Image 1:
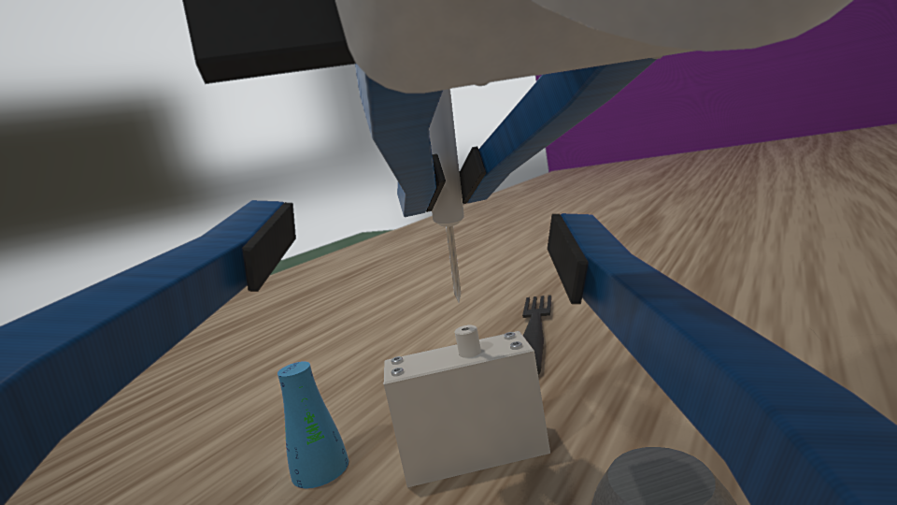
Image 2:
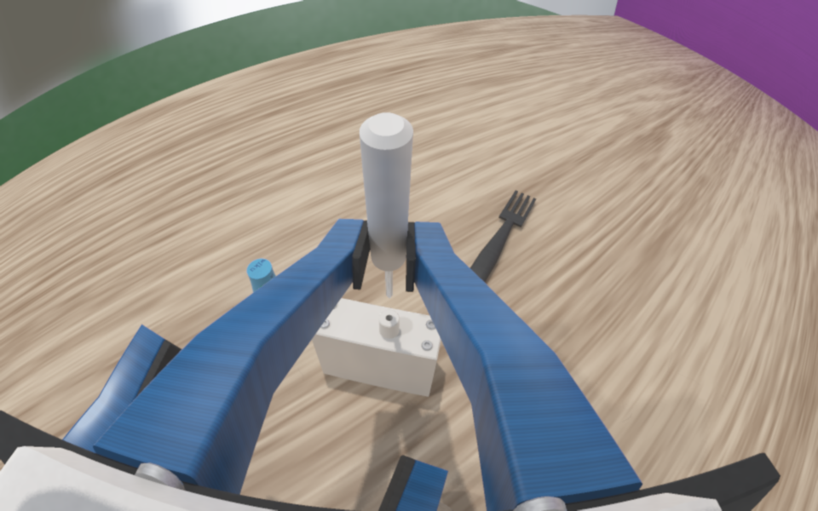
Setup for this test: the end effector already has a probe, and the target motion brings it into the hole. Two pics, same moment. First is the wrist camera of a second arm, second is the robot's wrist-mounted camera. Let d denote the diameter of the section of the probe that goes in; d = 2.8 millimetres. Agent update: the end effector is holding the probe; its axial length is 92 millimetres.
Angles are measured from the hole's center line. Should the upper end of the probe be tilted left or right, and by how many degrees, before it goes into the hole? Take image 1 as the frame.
Left, 3 degrees
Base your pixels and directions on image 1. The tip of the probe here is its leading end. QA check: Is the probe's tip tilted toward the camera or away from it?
The tip is tilted 12° away from the camera.
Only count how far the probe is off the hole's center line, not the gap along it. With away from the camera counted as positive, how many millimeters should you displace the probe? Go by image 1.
-3 mm
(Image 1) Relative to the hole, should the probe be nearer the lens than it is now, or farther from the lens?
Nearer
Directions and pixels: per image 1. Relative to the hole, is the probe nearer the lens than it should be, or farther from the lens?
Farther
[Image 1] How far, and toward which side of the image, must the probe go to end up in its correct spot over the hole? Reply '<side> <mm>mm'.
right 1mm
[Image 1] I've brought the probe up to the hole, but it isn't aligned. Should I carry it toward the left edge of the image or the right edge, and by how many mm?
The right edge, 1 mm
